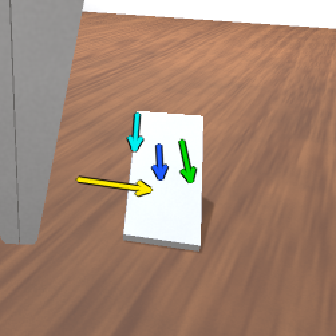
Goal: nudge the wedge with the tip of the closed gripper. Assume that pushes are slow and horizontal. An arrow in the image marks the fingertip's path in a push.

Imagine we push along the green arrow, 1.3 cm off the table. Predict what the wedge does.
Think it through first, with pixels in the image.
The push goes from (181, 141) to (190, 180).
In the image, it goes mostly down.
The center of mass is at (162, 178).
The push's line passes right of the center of mass.
Pushing down, right of the center of mass, turns it clockwise.
Answer: It slides, and turns clockwise by about 20° (seen from above).
